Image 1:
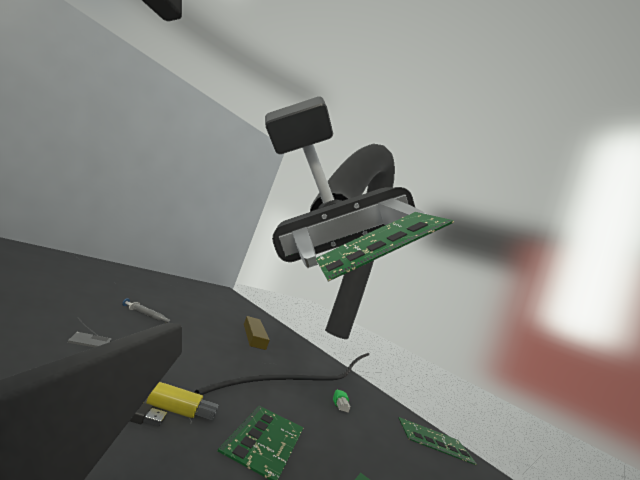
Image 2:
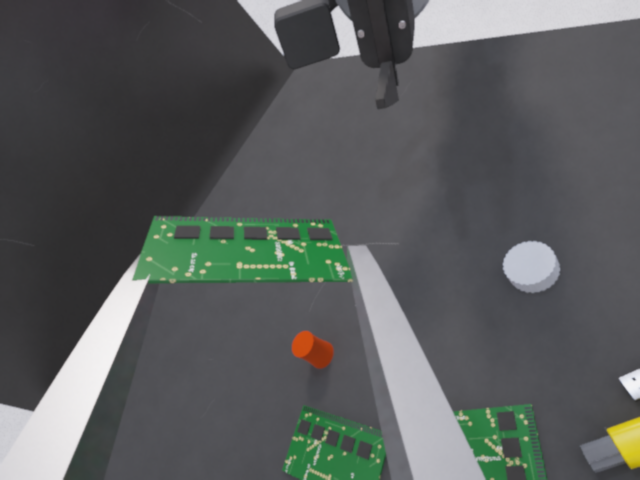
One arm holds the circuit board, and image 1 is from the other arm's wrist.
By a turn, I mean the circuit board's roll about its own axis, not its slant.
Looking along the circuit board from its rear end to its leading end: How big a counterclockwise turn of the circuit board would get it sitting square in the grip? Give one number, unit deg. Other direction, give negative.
5

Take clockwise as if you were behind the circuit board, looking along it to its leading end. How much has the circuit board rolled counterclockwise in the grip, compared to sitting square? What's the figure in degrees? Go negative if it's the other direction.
-5
